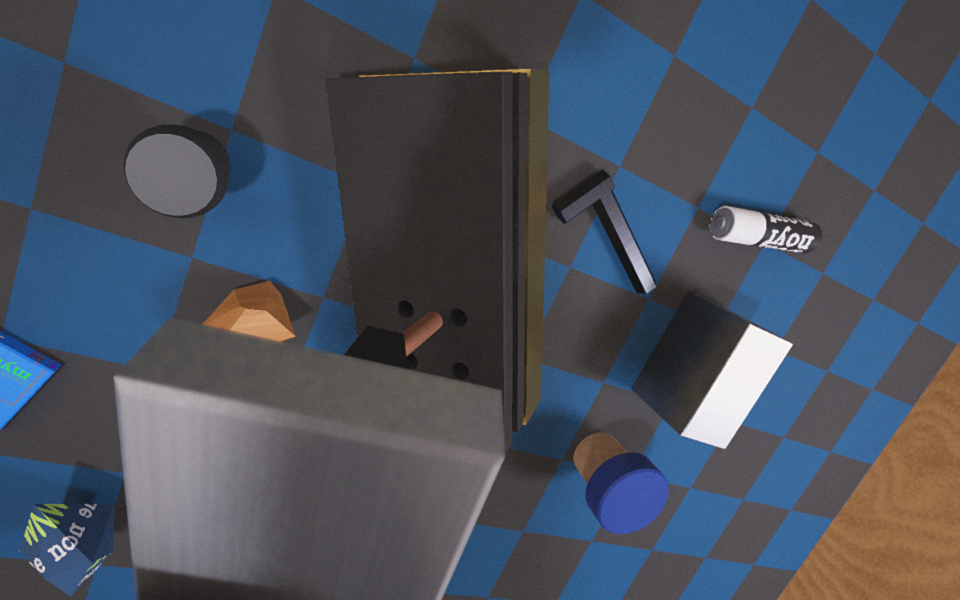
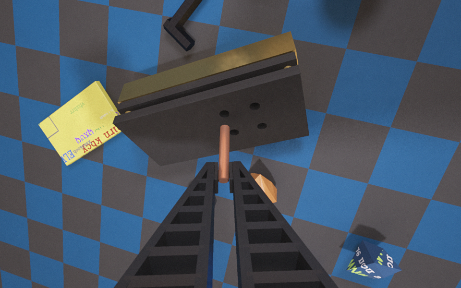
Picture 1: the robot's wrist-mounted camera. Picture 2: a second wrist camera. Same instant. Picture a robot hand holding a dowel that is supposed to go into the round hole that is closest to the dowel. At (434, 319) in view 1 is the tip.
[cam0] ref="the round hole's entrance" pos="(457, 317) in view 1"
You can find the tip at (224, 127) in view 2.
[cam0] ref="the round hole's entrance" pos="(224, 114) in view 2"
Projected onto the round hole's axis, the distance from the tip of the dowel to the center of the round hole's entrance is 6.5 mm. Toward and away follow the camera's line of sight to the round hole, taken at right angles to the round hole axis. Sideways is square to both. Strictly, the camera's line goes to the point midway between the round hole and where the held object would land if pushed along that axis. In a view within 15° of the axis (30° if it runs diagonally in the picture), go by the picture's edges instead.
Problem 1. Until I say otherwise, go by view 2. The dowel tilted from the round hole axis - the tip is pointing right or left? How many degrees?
Right, 1 degree
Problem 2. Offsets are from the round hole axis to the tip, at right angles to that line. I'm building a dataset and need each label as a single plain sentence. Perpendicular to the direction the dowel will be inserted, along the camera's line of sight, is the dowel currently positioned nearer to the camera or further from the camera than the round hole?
It is positioned further from the camera.
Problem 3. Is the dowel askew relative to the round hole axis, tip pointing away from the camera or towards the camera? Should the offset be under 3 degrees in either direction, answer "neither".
neither
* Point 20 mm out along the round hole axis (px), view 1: (426, 345)
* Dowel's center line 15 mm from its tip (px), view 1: (410, 339)
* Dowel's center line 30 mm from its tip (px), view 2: (223, 169)
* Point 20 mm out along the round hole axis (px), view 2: (224, 140)
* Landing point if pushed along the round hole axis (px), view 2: (224, 119)
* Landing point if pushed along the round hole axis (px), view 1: (444, 311)
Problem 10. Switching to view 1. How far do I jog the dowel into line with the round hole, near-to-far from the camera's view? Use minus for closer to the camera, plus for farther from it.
-2.4 mm
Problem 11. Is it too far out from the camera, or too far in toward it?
Too far out from the camera, 2.4 mm.
